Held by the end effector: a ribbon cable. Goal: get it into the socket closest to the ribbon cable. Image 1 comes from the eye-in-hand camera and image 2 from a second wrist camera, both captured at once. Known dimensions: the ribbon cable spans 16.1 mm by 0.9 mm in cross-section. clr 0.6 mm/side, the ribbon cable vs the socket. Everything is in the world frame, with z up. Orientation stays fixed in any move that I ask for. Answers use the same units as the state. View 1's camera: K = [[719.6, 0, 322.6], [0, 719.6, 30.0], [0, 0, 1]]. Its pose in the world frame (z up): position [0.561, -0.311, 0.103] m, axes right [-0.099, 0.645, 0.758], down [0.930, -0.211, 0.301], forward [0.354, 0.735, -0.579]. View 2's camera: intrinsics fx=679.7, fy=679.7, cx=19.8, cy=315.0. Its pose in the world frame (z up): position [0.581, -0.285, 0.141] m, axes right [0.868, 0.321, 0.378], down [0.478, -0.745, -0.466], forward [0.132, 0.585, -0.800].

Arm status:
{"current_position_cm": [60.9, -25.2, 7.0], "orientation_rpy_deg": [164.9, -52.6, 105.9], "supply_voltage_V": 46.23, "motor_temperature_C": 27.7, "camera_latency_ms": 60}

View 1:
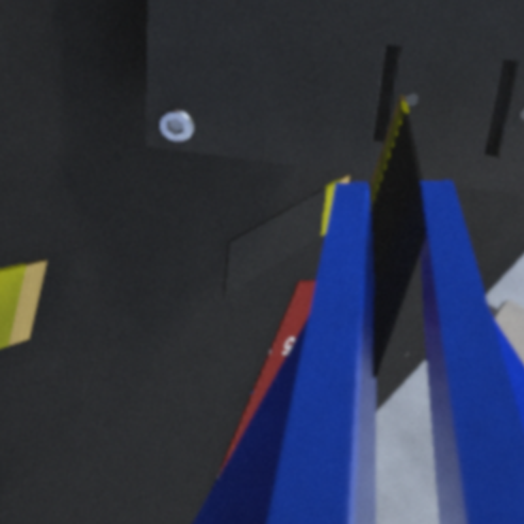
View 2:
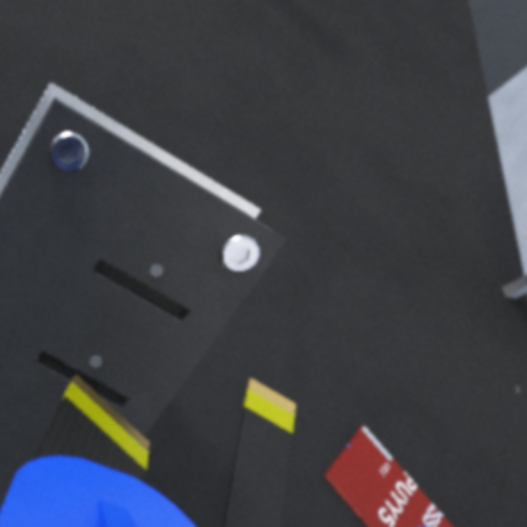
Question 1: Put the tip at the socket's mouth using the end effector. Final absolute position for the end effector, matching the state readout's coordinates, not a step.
[60.5, -24.6, 6.5]
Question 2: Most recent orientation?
[164.9, -52.6, 105.9]
